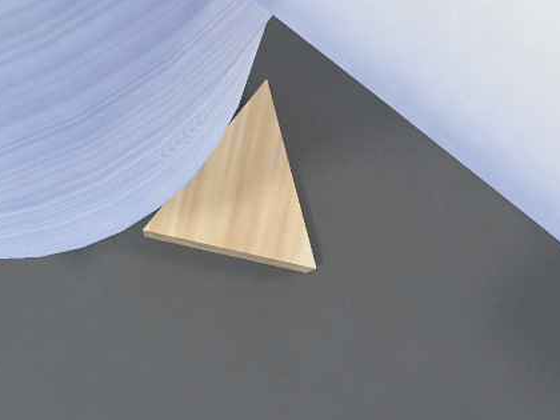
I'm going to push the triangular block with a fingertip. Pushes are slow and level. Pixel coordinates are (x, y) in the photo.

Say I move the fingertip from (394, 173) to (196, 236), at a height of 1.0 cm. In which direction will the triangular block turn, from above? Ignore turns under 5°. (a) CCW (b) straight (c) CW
c
